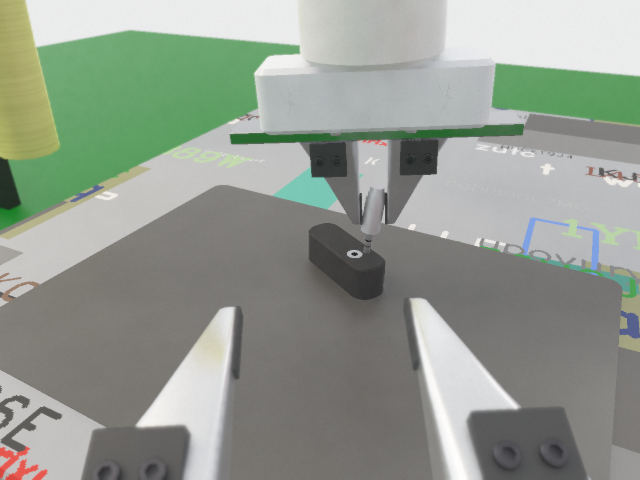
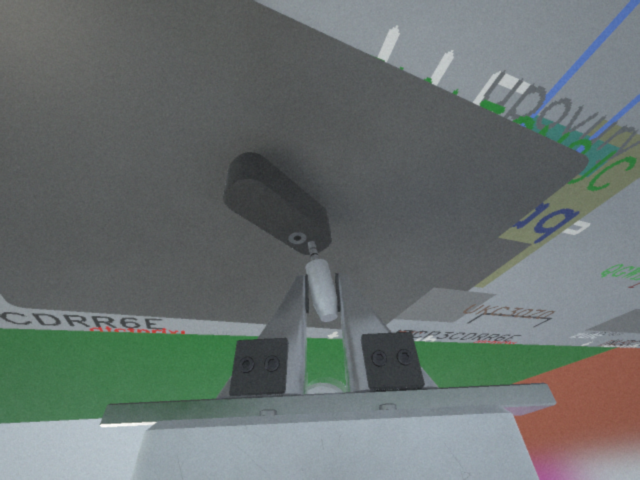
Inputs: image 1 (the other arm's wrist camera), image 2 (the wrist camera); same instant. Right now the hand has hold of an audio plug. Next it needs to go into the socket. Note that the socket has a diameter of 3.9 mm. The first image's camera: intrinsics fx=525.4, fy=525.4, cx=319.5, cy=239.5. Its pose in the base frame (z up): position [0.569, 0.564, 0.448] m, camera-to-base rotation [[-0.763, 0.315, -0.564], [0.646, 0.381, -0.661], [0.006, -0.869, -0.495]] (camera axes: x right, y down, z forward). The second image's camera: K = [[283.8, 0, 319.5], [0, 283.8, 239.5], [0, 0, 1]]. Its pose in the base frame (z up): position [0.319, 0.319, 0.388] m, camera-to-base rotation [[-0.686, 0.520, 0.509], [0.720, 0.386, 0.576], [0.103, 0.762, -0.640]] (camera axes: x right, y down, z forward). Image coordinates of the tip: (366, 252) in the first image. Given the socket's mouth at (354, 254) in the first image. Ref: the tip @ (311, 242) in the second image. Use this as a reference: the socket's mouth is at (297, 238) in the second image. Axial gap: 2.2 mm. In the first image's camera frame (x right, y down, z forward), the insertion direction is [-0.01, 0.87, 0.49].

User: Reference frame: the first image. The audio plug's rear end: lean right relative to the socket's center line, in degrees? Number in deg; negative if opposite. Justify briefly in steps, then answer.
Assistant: Tip at (366, 252)
30 mm back along its center line: (374, 202)
If it were straight, that would be at (369, 202)
The difference has a component of 5.7 px right
At about 1.96 px/mm, that's 5.7 / 1.96 = 2.9 mm
Its rear end leans asin(2.9 / 30) = 6° that way, so its tip points left
=> 6
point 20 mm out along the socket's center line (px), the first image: (356, 221)
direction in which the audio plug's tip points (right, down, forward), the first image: [-0.10, 0.86, 0.49]
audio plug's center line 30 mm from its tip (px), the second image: (324, 297)
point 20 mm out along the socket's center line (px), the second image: (299, 273)
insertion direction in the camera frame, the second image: [-0.10, -0.76, 0.64]
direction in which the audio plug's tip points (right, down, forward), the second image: [-0.20, -0.75, 0.64]
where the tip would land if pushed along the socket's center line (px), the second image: (310, 239)
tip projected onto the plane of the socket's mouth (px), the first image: (366, 256)
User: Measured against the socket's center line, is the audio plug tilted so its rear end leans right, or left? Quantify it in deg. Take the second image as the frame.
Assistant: right, 6°
